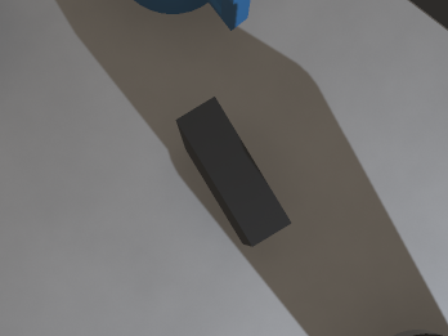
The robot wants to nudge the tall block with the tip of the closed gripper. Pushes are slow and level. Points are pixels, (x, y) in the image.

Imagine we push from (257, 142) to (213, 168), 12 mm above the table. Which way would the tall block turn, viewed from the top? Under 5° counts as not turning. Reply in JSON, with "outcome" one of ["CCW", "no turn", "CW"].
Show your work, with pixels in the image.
In the image, it goes mostly left.
The center of mass is at (230, 181). Projected to the push's height, it's at (229, 186).
The push's line passes above the center of mass.
Pushing left, above the center of mass, turns it counterclockwise.
Answer: {"outcome": "CCW"}
